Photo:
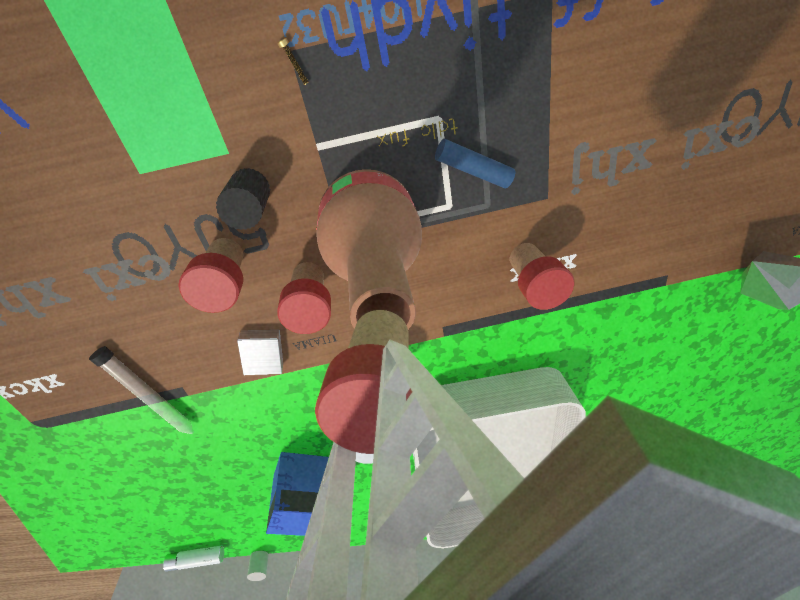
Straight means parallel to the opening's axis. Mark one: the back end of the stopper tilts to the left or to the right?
left

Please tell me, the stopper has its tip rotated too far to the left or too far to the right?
Too far to the right.

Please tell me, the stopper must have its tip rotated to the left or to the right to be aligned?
To the left.

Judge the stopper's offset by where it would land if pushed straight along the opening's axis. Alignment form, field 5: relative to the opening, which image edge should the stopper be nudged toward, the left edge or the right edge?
Right edge

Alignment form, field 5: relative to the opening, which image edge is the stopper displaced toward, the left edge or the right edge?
Left edge

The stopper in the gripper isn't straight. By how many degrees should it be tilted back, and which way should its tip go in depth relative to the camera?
7°, tip toward the camera

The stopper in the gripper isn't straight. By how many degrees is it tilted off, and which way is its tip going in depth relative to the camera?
7°, tip away from the camera

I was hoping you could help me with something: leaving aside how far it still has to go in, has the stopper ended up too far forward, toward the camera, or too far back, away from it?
forward
